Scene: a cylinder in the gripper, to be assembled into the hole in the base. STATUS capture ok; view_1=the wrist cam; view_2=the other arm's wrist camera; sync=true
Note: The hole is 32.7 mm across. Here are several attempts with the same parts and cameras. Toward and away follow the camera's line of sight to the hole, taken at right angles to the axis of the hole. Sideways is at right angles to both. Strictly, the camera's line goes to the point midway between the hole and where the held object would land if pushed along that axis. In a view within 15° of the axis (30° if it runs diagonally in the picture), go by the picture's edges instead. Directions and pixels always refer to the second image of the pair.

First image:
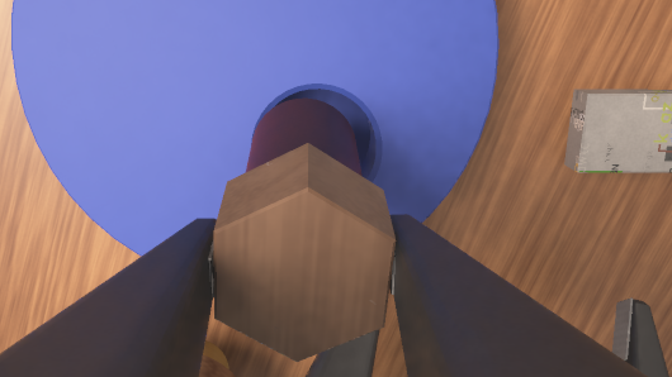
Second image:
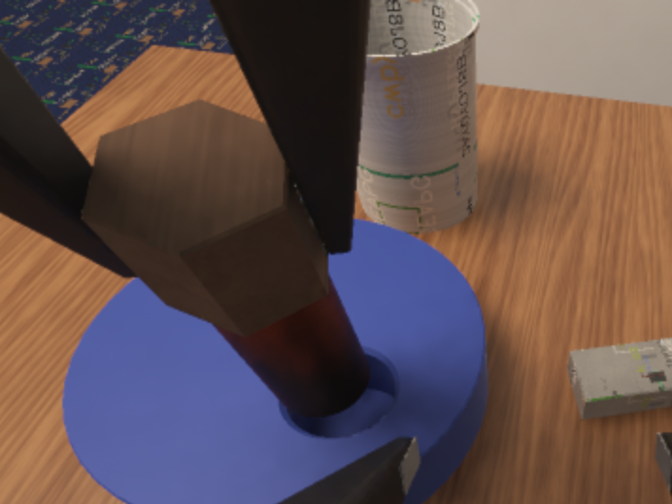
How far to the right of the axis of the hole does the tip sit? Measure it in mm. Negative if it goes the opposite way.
-2.6
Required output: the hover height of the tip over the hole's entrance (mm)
4.1

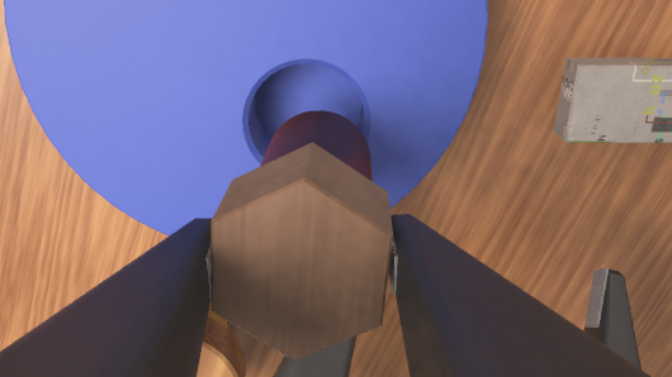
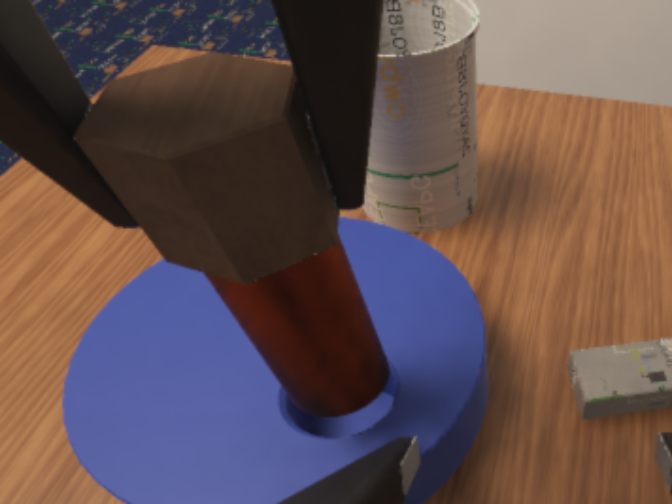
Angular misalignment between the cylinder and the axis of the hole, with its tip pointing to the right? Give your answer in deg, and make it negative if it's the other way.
2
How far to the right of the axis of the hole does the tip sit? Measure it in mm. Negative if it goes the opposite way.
1.4
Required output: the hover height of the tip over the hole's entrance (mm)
11.4

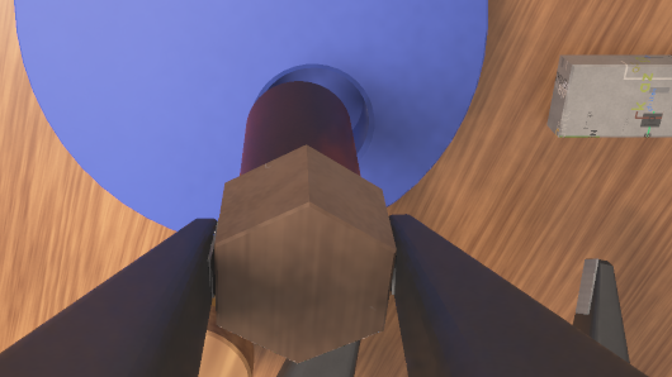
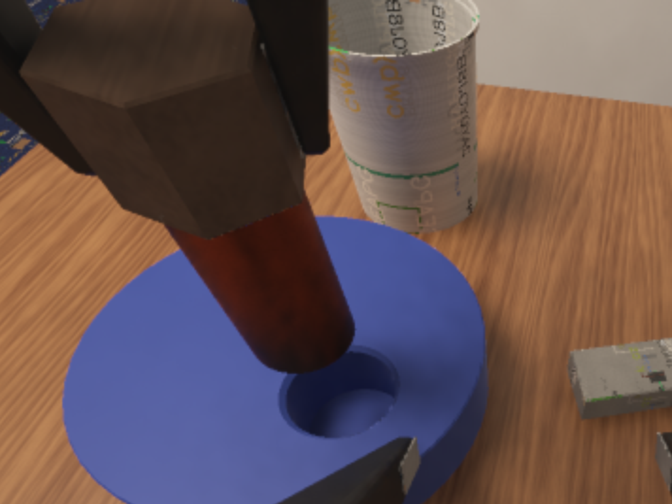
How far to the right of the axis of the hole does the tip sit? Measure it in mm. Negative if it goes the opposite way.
-1.9
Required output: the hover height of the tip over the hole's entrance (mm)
17.7
